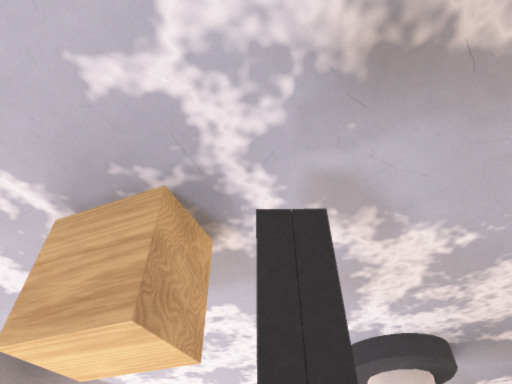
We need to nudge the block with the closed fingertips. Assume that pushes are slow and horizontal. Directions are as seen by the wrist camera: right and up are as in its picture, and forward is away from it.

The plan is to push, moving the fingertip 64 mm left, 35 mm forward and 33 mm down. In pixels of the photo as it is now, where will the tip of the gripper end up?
(125, 299)

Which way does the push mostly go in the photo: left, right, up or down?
left

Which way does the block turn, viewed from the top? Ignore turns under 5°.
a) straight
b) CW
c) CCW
a
